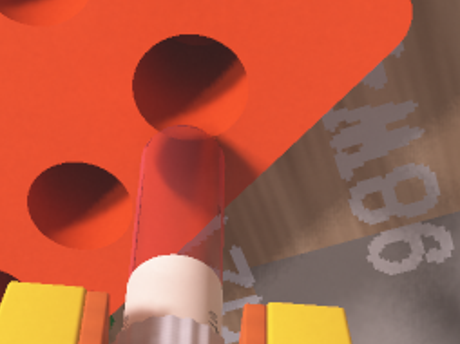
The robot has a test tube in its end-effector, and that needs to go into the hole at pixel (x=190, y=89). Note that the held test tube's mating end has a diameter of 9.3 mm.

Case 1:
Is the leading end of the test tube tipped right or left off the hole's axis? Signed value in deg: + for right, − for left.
-1
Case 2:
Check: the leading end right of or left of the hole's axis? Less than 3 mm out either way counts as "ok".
ok
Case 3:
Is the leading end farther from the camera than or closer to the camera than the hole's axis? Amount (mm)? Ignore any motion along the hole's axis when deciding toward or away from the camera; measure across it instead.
Farther, 7.9 mm
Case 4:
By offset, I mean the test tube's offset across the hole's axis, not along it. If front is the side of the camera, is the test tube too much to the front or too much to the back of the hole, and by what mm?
Too much to the back, 7.9 mm.
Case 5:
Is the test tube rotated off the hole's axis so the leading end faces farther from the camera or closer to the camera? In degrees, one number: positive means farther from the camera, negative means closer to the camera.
0
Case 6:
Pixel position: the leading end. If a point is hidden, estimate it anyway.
(183, 158)
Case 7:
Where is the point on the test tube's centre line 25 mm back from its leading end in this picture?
(173, 308)
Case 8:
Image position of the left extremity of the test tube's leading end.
(145, 155)
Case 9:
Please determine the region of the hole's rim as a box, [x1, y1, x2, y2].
[132, 34, 248, 140]
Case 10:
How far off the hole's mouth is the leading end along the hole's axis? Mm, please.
0.9 mm
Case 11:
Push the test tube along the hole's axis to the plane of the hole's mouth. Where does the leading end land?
(183, 153)
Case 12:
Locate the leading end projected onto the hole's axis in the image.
(190, 94)
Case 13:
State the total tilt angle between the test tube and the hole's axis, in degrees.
1 degree
